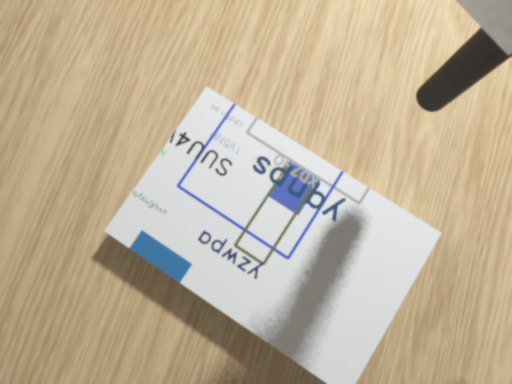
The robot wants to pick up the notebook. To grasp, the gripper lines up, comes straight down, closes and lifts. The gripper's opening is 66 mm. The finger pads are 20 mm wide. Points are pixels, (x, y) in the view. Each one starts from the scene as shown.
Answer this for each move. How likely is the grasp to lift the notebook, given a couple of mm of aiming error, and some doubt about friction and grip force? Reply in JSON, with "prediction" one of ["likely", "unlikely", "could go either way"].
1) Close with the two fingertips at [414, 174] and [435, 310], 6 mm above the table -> {"prediction": "unlikely"}
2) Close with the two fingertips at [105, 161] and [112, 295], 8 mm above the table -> {"prediction": "unlikely"}
